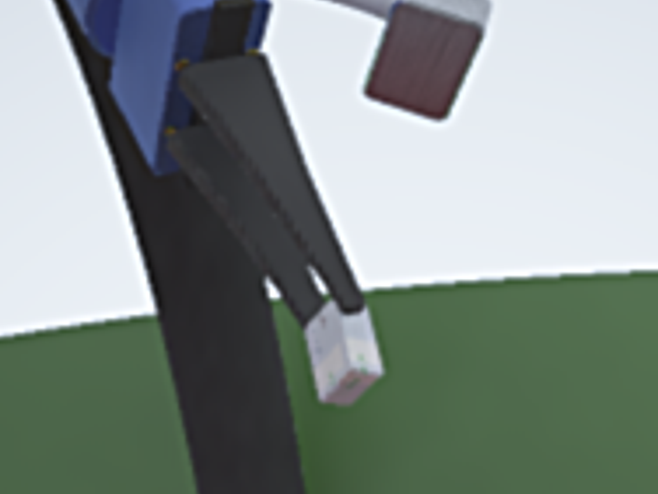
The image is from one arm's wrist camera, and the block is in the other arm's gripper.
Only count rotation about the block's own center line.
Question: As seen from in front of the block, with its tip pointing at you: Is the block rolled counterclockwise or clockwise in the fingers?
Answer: clockwise
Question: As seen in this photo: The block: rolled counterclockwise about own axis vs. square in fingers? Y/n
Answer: no
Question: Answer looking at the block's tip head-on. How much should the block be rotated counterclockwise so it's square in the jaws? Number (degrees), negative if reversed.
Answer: 18
